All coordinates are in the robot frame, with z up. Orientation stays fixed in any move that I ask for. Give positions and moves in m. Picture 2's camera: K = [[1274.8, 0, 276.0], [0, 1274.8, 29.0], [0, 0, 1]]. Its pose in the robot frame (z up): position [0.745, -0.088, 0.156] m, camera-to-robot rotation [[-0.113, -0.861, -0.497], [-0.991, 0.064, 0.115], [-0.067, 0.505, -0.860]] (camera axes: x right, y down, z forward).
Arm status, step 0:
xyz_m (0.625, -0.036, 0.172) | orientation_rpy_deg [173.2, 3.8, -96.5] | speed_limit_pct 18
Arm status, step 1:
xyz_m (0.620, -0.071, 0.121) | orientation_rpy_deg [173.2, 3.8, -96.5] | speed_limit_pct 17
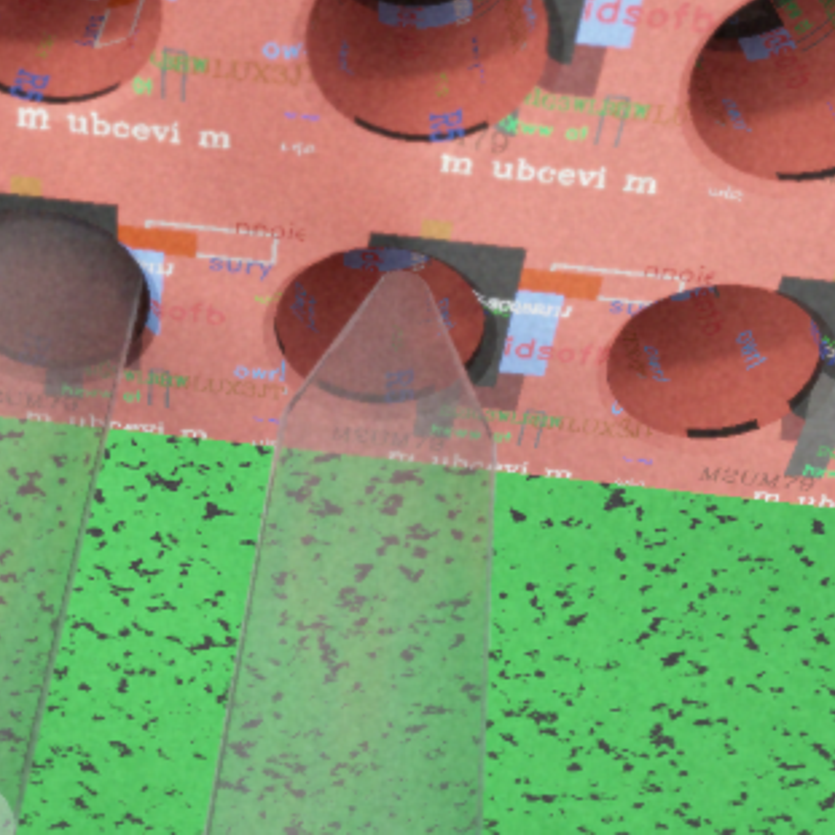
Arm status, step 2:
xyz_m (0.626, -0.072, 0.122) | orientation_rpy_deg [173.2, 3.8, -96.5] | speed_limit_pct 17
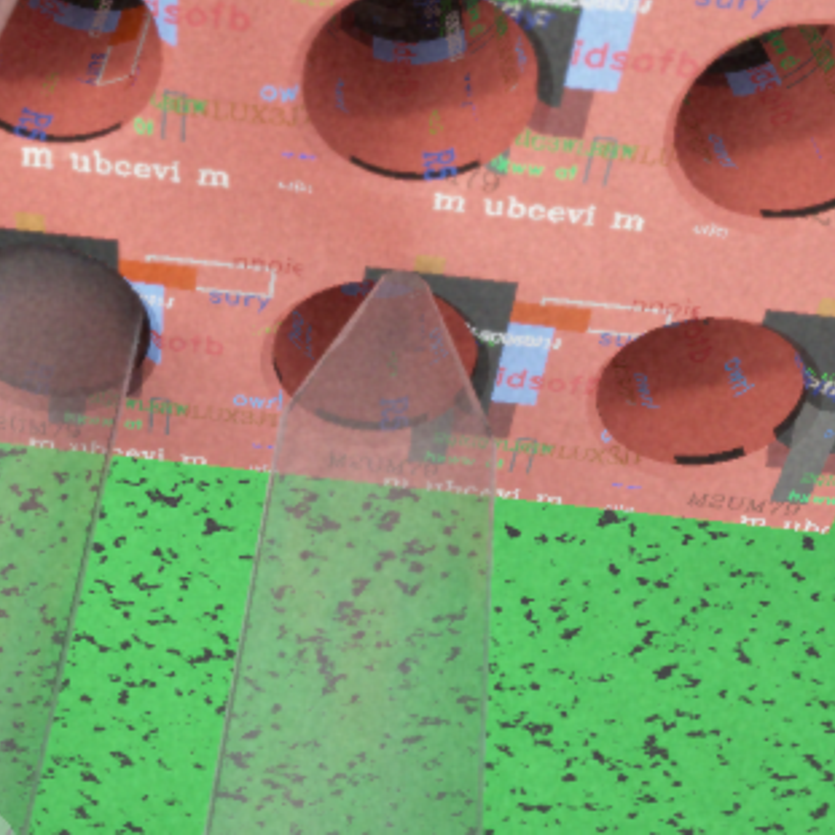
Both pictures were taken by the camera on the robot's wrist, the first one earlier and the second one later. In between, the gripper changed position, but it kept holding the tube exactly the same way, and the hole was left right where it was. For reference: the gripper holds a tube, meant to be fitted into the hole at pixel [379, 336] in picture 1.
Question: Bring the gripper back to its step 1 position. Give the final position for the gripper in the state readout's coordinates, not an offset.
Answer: (0.620, -0.071, 0.121)
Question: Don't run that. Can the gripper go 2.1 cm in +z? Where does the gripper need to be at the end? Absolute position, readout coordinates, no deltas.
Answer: (0.626, -0.072, 0.143)
